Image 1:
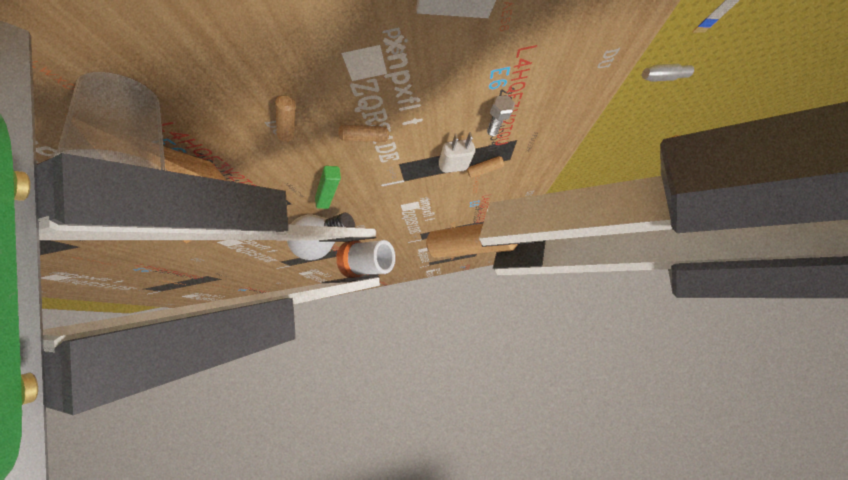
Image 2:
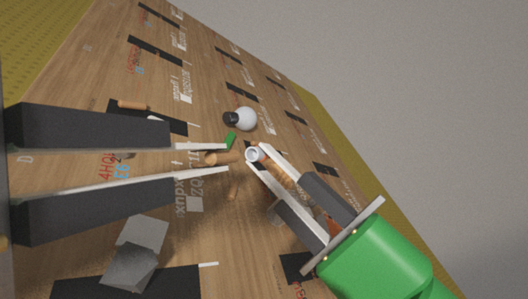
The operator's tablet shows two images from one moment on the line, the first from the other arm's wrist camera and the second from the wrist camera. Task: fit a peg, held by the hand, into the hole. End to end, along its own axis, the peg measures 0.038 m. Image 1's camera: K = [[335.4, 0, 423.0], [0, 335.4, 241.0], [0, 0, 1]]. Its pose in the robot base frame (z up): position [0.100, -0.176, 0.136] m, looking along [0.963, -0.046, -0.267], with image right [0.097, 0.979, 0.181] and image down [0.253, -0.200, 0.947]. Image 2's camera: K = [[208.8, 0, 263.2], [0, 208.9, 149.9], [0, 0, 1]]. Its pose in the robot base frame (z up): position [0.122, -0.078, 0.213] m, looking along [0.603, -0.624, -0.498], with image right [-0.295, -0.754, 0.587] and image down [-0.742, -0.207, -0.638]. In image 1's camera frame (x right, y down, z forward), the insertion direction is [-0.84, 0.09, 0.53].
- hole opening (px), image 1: (385, 256)
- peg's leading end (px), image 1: (430, 244)
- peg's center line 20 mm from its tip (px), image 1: (472, 239)
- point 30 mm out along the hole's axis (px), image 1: (441, 252)
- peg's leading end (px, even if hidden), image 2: (235, 155)
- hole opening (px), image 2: (251, 154)
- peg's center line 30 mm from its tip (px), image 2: (215, 157)
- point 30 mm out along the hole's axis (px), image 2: (236, 155)
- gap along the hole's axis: 23.2 mm
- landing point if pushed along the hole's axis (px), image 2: (247, 154)
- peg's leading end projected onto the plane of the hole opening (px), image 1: (389, 248)
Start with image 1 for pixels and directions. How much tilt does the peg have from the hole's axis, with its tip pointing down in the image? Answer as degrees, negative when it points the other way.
1.4
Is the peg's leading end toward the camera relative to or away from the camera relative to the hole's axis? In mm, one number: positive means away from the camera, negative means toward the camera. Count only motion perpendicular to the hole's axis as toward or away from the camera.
3.3
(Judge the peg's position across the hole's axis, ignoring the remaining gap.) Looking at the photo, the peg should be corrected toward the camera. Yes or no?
Yes
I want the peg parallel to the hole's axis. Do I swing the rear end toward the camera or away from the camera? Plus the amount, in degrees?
toward, 0.6°
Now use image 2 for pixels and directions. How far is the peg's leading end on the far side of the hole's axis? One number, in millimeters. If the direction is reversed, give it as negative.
4.9
